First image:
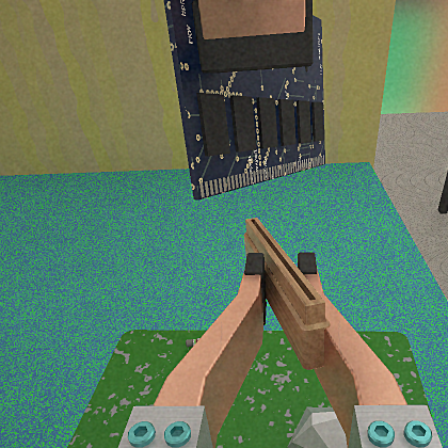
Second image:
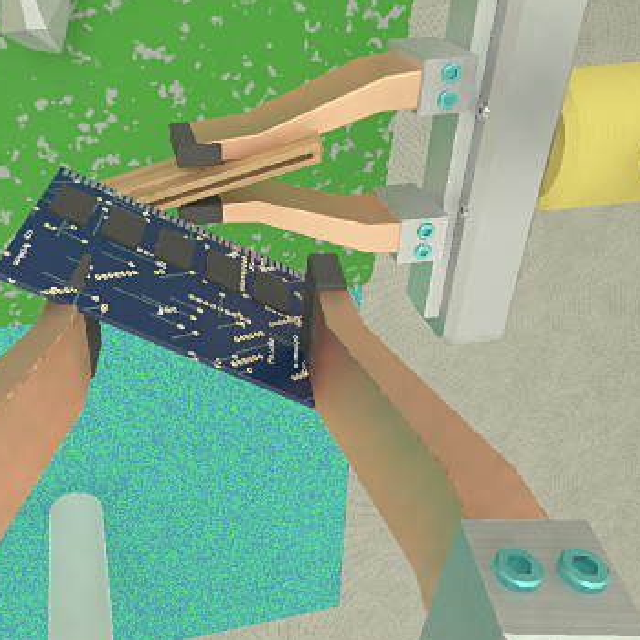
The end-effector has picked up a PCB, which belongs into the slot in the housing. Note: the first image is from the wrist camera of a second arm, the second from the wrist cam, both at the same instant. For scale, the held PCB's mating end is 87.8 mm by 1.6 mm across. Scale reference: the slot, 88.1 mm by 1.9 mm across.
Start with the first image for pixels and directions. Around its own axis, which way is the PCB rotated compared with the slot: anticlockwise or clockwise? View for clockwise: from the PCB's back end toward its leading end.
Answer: Clockwise

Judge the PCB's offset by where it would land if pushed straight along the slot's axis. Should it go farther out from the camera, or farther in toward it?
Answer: Farther out from the camera, 9.4 mm.

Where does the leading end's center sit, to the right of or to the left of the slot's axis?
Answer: Right

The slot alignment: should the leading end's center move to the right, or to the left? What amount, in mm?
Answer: 2.4 mm left

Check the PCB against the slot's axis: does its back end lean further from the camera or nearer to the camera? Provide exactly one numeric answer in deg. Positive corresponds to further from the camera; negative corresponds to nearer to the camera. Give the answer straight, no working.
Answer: 6

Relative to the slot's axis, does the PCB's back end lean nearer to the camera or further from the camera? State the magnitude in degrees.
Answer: 6 degrees further

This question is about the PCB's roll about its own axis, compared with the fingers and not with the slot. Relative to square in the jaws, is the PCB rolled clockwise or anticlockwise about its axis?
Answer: Clockwise

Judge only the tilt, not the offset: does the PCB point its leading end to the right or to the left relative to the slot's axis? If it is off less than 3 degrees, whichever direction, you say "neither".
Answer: neither
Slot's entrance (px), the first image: (275, 249)
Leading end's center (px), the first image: (277, 177)
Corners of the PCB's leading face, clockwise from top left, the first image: (199, 198), (320, 165), (323, 165), (204, 198)
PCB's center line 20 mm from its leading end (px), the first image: (272, 113)
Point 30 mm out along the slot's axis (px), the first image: (269, 172)
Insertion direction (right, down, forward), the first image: [0.06, 0.89, 0.46]
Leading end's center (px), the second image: (206, 232)
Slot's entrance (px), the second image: (178, 196)
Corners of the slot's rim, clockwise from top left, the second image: (58, 230), (306, 154), (307, 159), (60, 235)
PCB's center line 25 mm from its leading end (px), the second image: (196, 281)
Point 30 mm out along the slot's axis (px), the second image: (174, 242)
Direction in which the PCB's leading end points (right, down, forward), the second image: [0.13, -0.59, 0.80]
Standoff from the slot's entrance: 30.1 mm
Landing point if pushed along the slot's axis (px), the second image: (206, 187)
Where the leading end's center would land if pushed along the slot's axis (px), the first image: (281, 258)
